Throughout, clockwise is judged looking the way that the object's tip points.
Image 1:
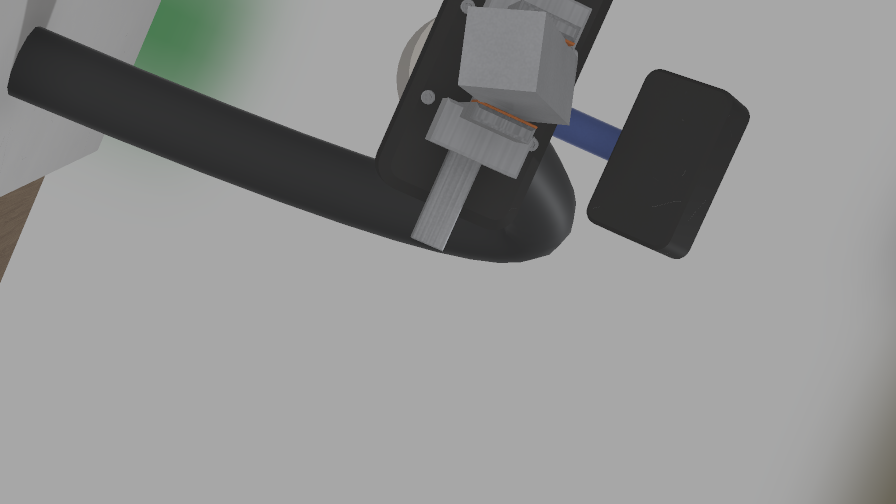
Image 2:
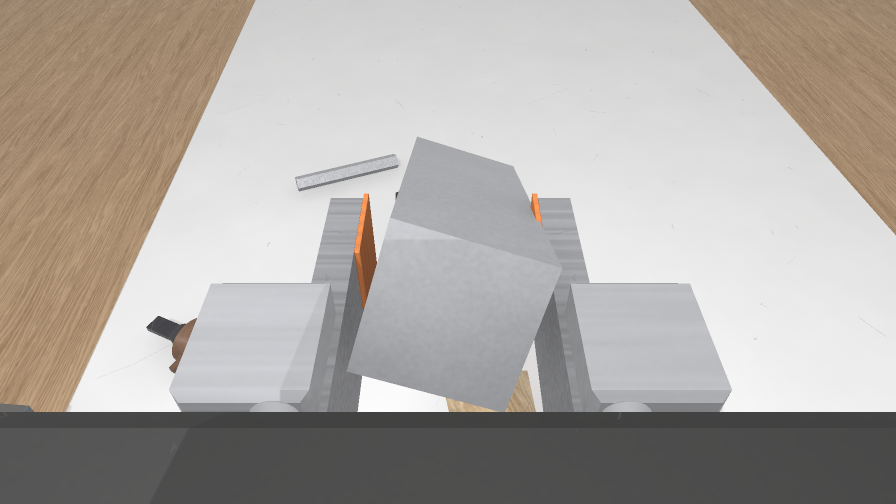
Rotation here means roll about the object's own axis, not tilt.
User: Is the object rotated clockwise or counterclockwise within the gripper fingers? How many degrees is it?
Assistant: 17.1° clockwise
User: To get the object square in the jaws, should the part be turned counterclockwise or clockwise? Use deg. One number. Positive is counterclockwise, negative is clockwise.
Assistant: +17.1
